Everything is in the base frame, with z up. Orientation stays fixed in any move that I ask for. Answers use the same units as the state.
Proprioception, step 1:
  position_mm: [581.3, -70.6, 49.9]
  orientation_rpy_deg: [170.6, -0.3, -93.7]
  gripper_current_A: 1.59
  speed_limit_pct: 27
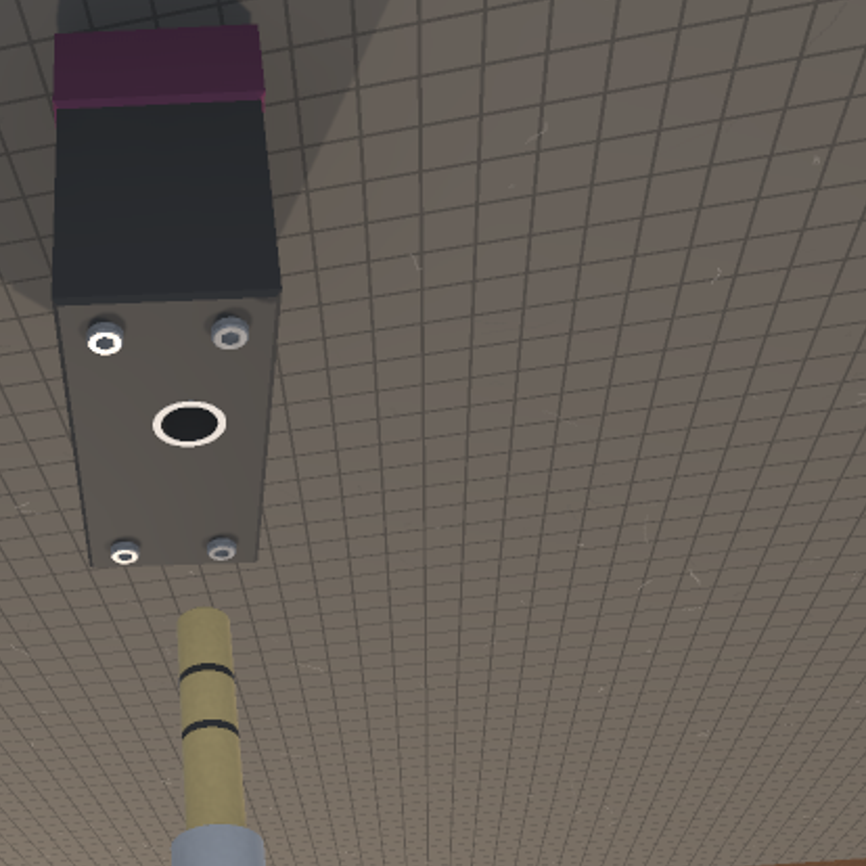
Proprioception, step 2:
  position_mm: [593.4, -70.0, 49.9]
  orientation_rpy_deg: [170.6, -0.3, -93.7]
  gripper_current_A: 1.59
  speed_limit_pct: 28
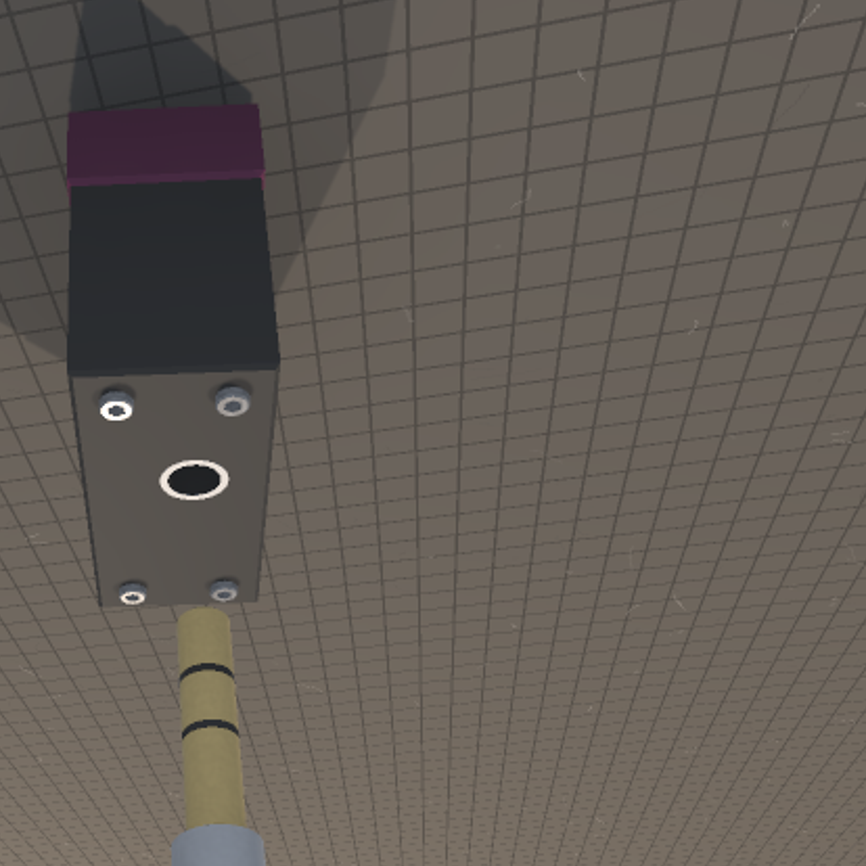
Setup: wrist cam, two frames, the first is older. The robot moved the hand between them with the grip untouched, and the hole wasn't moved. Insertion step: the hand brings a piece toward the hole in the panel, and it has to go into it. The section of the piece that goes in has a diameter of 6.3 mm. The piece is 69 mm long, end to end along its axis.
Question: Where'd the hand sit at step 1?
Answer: [581.3, -70.6, 49.9]
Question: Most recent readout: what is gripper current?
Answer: 1.59 A
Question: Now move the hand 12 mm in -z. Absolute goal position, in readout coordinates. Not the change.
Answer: [593.4, -70.0, 37.9]
